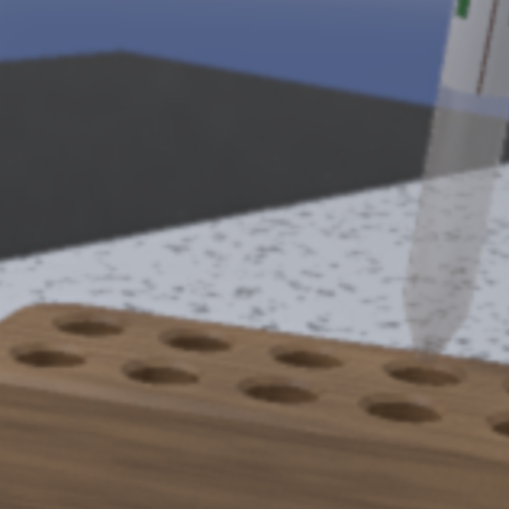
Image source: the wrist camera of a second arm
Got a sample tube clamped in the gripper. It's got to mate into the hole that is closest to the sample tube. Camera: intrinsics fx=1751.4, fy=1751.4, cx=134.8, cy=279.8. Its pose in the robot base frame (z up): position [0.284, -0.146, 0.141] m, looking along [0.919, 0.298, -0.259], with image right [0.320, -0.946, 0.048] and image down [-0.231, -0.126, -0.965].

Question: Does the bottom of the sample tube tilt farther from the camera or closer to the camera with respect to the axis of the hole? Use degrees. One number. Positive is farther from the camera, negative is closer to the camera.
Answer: 3.0

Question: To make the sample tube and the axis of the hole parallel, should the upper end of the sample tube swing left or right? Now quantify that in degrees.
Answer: 4.7° left

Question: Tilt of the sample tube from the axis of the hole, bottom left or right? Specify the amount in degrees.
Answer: 4.7° left

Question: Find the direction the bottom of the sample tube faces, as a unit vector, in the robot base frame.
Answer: [0.04, 0.09, -1.00]

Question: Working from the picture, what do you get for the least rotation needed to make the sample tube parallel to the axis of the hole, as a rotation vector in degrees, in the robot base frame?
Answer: [-5, 2, 0]

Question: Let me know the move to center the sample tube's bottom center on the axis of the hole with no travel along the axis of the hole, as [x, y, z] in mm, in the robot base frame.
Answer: [2.0, 0.2, 0.0]

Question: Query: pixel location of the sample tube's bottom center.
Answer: [425, 360]

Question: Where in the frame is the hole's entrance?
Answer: [425, 372]

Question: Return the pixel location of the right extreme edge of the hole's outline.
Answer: [461, 375]

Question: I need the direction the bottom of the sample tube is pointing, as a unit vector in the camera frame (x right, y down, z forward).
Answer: [-0.12, 0.94, 0.32]

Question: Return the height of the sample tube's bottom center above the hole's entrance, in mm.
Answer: 2.6

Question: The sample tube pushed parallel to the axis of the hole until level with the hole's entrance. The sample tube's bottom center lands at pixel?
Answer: [424, 375]
